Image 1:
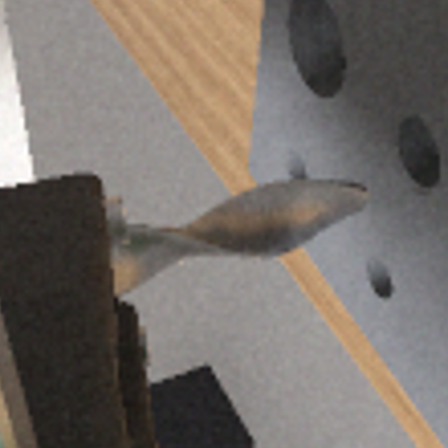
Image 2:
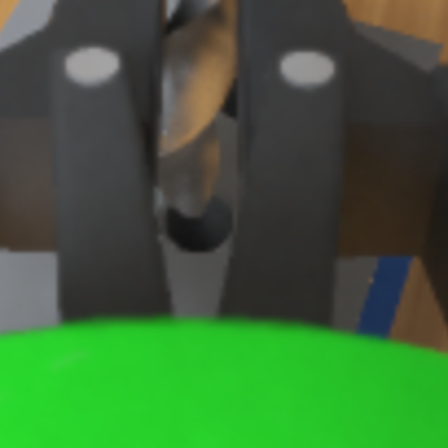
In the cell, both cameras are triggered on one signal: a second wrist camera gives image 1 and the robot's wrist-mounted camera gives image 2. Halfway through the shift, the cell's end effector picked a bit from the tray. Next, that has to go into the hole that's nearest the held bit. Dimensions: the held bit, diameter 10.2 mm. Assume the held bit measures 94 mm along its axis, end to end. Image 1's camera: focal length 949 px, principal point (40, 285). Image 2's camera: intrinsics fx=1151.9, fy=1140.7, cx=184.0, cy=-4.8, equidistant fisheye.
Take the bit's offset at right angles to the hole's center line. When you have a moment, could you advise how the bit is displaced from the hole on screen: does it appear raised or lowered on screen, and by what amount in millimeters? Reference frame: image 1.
Lowered, 3.4 mm
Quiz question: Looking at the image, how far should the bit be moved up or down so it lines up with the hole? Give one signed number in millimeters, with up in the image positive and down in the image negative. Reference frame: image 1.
+3.4 mm
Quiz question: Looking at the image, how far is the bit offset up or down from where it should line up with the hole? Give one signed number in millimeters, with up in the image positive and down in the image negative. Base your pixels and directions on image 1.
-3.4 mm
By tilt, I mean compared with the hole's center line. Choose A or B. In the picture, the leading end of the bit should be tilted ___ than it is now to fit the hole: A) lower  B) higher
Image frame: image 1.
B
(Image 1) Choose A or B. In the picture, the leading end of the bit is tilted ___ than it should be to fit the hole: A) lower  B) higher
A
